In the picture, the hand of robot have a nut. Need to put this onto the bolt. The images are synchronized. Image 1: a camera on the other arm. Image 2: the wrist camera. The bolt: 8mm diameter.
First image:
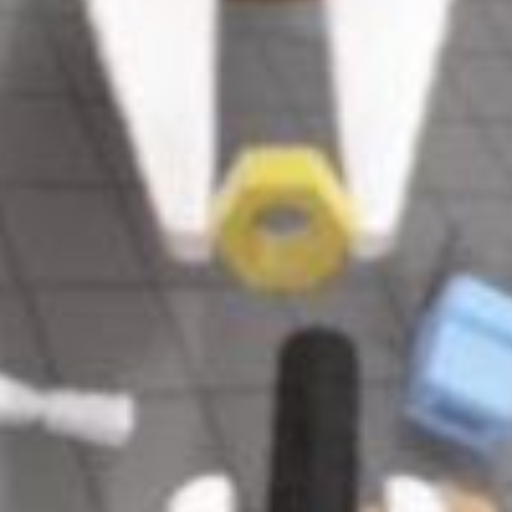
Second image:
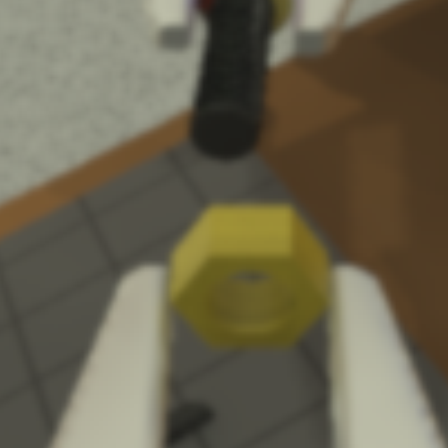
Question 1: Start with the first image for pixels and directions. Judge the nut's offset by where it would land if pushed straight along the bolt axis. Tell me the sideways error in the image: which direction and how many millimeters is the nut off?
Left, 4.2 mm
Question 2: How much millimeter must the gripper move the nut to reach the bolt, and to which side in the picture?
4.2 mm to the right
